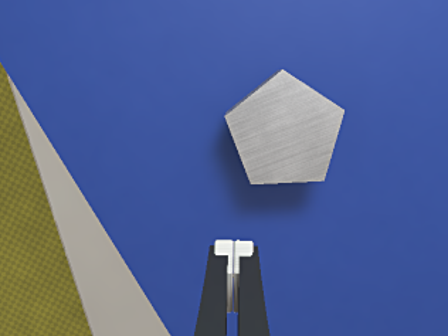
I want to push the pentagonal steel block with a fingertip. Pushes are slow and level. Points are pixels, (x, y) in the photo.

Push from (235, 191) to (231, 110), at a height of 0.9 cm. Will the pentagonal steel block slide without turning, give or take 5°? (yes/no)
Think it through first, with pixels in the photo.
In the photo, it goes mostly up.
The center of mass is at (282, 129).
The push's line passes left of the center of mass.
Pushing up, left of the center of mass, turns it clockwise.
Answer: no
